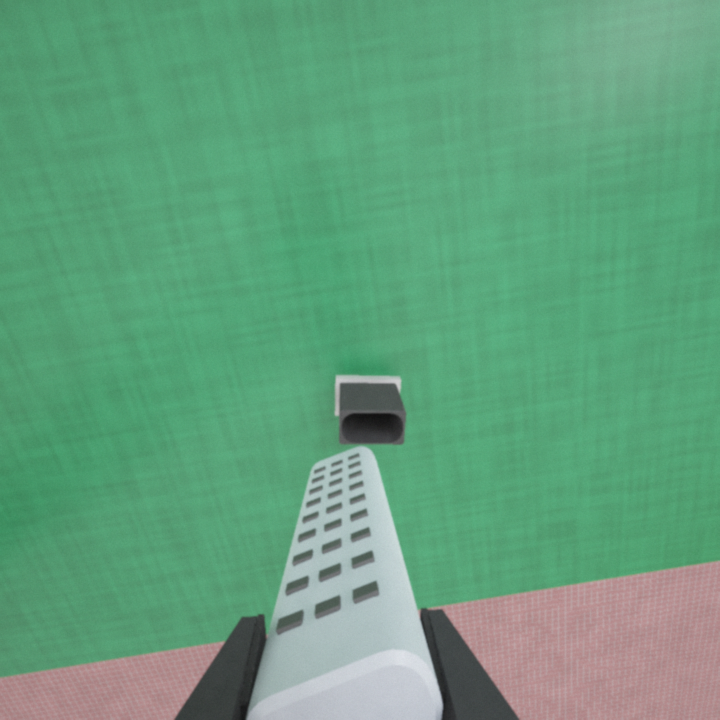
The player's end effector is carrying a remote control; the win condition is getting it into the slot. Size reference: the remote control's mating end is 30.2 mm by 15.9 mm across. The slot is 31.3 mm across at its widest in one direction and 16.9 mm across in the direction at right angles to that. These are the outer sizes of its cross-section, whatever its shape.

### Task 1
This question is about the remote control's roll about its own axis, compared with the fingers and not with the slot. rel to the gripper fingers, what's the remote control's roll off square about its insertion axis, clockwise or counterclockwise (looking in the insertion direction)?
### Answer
counterclockwise
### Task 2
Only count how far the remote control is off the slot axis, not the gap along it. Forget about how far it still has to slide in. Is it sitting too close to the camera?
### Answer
No
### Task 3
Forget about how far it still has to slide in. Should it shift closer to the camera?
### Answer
Yes
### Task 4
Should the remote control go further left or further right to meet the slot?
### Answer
right
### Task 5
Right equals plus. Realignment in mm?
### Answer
15.3 mm
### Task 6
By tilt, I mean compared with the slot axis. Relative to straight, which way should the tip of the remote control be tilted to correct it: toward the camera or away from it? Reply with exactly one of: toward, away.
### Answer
toward
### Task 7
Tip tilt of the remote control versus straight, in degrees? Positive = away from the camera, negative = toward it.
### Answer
+17°
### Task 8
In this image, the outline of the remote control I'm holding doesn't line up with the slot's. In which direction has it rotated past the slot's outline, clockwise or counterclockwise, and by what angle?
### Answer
Counterclockwise, 22°.
